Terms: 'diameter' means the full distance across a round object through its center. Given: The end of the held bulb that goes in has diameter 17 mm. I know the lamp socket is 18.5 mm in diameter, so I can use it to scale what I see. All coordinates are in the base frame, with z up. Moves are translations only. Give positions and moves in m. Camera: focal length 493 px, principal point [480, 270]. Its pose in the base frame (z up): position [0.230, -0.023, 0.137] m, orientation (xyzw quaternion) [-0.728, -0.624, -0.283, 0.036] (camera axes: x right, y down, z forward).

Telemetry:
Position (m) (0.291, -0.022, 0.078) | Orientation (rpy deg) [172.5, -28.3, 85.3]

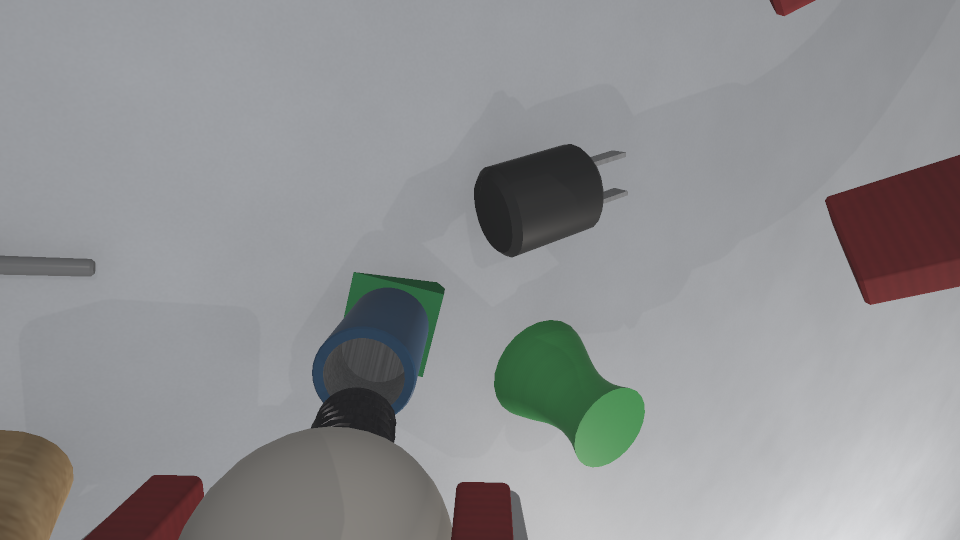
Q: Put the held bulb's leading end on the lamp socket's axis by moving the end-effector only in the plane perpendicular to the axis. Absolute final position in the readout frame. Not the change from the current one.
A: (0.285, -0.021, 0.077)
